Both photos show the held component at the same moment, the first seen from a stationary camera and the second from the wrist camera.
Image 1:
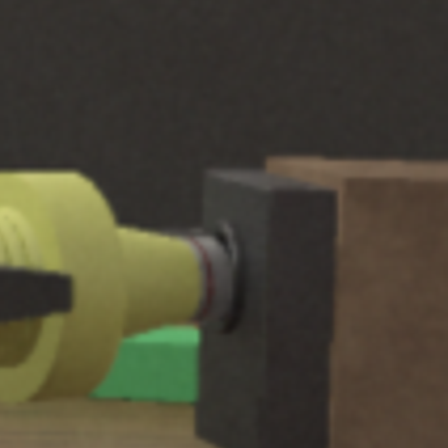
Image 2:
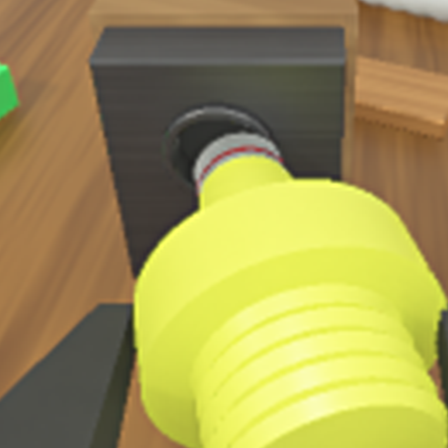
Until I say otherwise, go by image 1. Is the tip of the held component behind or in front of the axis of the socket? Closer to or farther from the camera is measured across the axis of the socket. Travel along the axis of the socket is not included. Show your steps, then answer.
Image 1: tip at (212, 280), socket at (218, 276)
Image 2: tip at (237, 167), socket at (219, 159)
Let g be the gap along the axis, d the offset away from image 1's camera, and s the offset downward in image 1
s ≈ 0.6 mm
In image 1 it looks 1.0 mm out along the axis: 0.96 g + 0.28 d = 1.0
In image 2 it looks 3.1 mm across the axis (right is positive): -0.95 d + 0.3 s = 3.1
Solving: g = 1.9 mm, d = -3.1 mm
So: in front
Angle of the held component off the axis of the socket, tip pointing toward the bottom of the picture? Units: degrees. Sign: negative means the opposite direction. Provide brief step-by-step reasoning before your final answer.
Tip at (212, 280)
20 mm back along its center line: (109, 283)
If it were straight, that would be at (96, 277)
The difference has a component of 5.9 px toward the bottom of the picture
At about 6.02 px/mm, that's 5.9 / 6.02 = 1.0 mm
Its rear end leans asin(1.0 / 20) = 3° that way, so its tip points toward the top of the picture
So: -3
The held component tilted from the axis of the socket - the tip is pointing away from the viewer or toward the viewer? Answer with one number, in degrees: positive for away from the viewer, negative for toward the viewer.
15
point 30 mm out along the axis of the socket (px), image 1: (45, 273)
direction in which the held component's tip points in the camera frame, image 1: [0.91, 0.00, 0.42]
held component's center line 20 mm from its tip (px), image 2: (265, 253)
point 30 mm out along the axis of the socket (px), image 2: (196, 295)
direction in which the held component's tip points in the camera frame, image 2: [-0.27, -0.60, 0.75]
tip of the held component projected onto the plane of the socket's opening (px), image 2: (238, 160)
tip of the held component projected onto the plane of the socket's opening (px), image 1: (223, 280)
